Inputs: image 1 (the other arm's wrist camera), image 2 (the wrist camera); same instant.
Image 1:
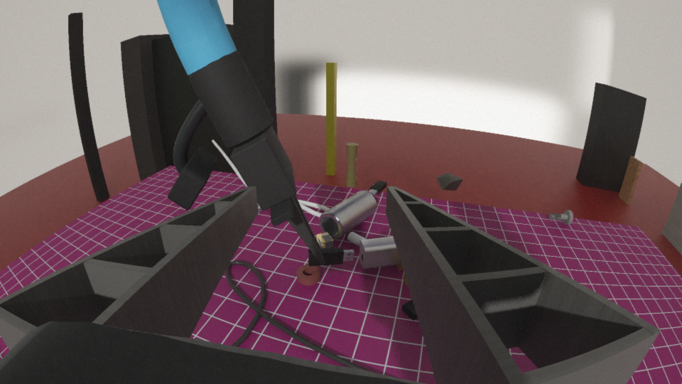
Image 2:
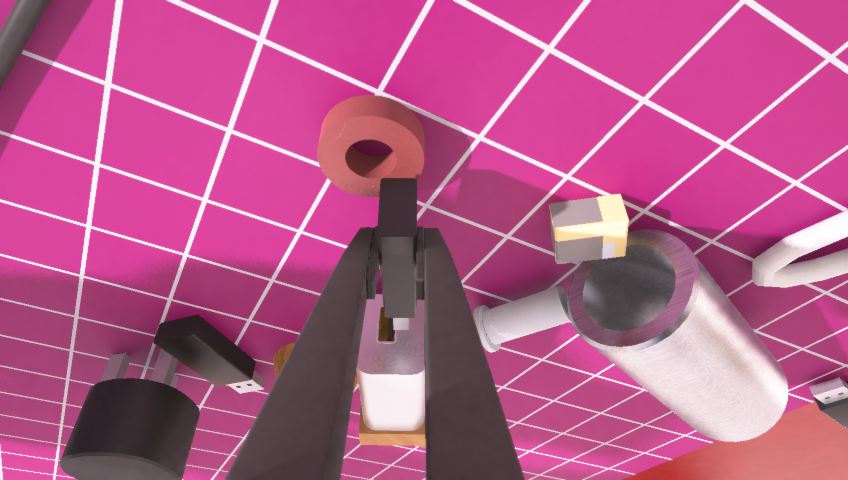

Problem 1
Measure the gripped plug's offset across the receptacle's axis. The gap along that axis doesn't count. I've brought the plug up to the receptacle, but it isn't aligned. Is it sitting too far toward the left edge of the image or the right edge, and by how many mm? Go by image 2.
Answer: The right edge, 5 mm

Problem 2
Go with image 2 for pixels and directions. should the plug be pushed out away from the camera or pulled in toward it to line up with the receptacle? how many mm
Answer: pushed out away from the camera, 2 mm

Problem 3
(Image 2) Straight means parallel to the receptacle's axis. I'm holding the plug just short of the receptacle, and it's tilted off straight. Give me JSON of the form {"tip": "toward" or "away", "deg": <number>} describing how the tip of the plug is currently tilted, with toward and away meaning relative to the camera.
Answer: {"tip": "away", "deg": 3.8}

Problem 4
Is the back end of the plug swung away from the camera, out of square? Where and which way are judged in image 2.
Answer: No
